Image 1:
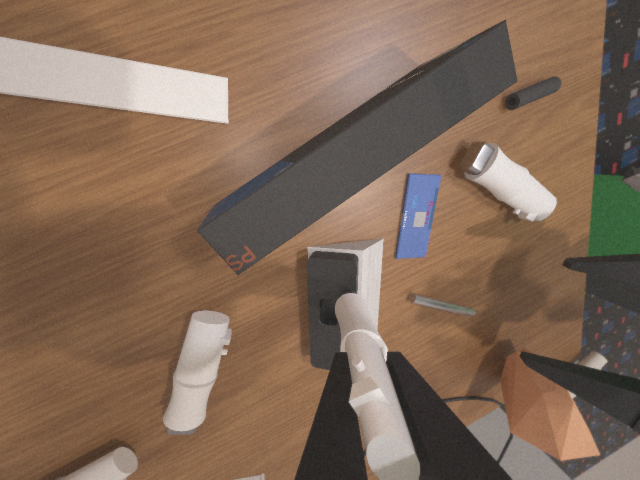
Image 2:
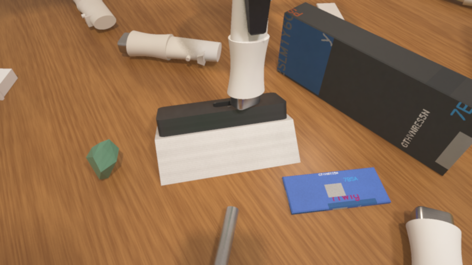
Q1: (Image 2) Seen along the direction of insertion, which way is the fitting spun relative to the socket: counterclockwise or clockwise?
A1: It's spun counterclockwise.
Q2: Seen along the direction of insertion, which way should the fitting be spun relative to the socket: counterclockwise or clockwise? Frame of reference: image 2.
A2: It should be spun clockwise.
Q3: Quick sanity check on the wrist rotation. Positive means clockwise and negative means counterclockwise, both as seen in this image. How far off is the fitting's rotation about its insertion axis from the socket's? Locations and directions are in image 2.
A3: -29°
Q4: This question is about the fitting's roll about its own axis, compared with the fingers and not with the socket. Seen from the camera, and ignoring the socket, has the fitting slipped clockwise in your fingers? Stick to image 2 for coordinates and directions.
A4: No
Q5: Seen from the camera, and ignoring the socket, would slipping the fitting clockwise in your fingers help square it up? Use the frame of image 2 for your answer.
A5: Yes
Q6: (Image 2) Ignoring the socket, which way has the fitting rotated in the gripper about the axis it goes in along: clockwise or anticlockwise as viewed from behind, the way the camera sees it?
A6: anticlockwise
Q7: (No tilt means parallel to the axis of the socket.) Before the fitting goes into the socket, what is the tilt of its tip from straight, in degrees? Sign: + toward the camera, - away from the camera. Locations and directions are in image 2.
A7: -14°
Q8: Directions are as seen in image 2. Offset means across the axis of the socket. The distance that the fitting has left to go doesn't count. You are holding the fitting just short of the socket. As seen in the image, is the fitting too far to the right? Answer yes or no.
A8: Yes
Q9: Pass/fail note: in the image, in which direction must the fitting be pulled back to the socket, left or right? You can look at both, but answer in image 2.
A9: Left
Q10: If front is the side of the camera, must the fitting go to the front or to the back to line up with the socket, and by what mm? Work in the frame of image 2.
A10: To the back, 12.1 mm.
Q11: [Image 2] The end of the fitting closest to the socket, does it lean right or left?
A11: It leans left.
